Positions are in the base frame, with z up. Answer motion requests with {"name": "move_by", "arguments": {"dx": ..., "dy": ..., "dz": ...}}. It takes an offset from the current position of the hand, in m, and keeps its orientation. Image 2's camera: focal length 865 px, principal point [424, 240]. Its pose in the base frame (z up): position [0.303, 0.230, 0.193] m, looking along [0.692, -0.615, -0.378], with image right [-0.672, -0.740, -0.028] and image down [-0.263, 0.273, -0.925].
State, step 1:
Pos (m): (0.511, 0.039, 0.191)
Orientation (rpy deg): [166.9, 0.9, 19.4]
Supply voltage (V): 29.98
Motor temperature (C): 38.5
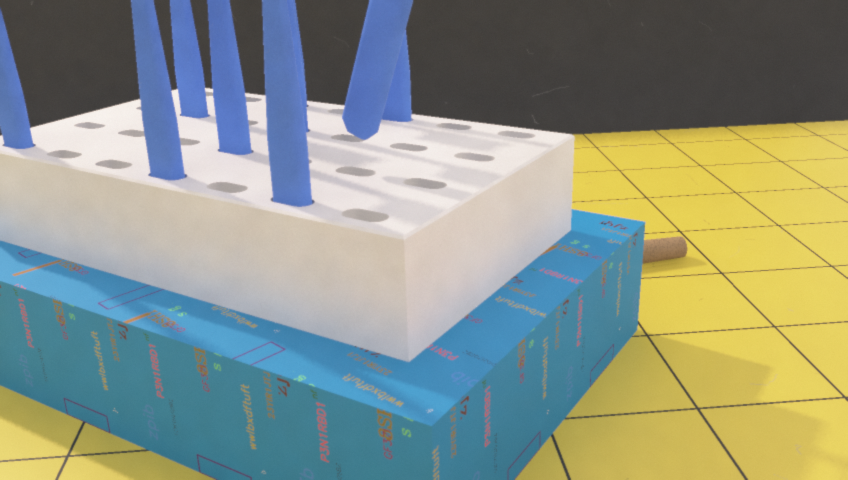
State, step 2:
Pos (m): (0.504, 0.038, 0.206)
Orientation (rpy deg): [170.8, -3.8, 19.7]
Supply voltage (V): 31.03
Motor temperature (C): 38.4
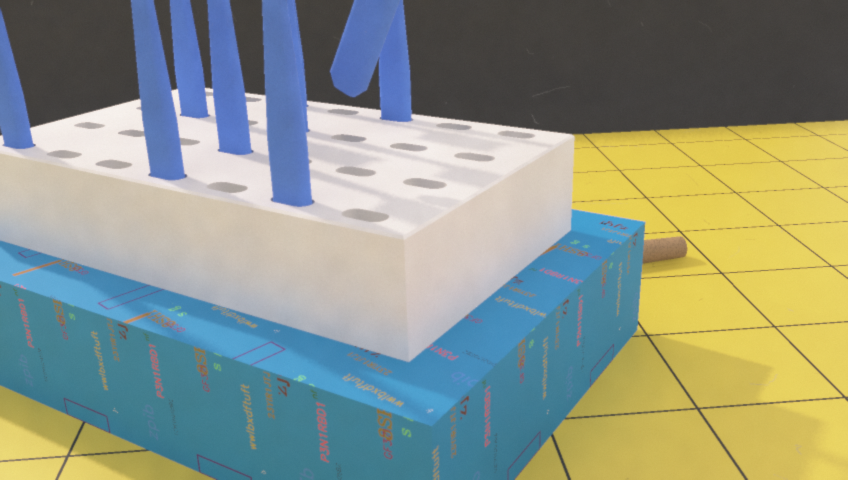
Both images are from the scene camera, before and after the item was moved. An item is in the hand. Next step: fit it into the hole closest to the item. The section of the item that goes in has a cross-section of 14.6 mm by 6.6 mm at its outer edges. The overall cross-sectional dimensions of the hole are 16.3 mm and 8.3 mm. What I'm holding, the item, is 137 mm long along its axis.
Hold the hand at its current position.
{"name": "move_by", "arguments": {"dx": 0.000, "dy": 0.000, "dz": 0.000}}
